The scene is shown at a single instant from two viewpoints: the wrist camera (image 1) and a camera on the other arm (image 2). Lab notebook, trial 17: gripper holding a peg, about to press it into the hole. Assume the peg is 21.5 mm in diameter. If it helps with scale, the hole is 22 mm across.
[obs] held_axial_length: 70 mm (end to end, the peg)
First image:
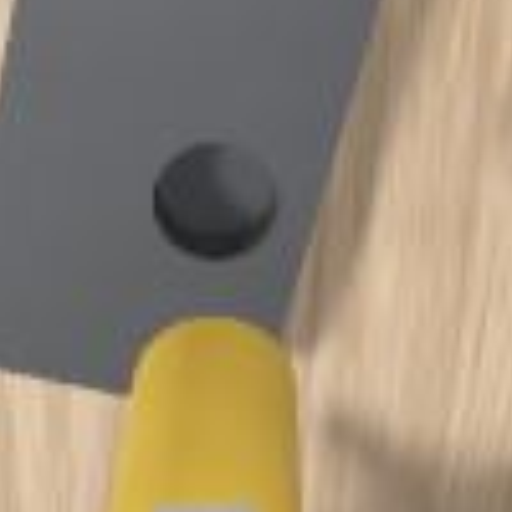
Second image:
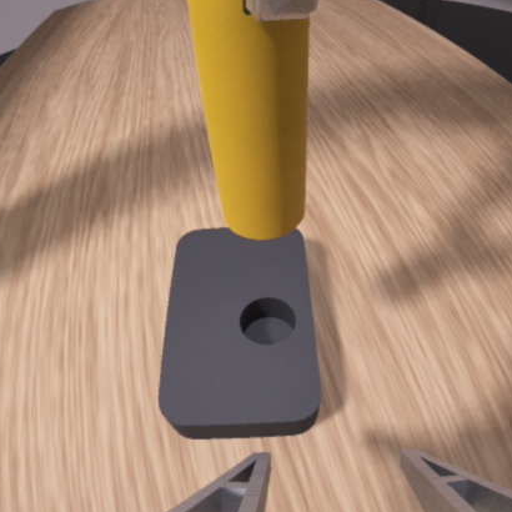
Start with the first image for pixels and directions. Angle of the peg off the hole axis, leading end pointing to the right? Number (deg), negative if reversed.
1.6
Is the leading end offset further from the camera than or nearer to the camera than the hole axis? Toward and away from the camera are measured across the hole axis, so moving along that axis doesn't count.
Further
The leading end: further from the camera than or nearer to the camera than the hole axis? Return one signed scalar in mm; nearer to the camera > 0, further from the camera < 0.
-6.1
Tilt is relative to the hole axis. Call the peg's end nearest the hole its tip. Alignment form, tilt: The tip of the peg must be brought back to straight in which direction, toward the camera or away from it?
The tip must be brought back 2.0° away from the camera.
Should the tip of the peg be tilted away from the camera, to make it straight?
Yes
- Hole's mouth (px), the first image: (215, 202)
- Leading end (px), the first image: (214, 389)
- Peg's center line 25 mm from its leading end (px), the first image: (207, 493)
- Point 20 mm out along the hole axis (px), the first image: (215, 240)
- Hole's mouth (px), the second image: (267, 320)
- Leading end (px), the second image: (263, 208)
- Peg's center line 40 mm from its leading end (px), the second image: (253, 65)
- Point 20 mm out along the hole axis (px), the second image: (265, 289)
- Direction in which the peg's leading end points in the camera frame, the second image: [-0.01, 0.52, 0.85]
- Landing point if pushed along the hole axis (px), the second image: (271, 333)
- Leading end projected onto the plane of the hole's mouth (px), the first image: (215, 234)
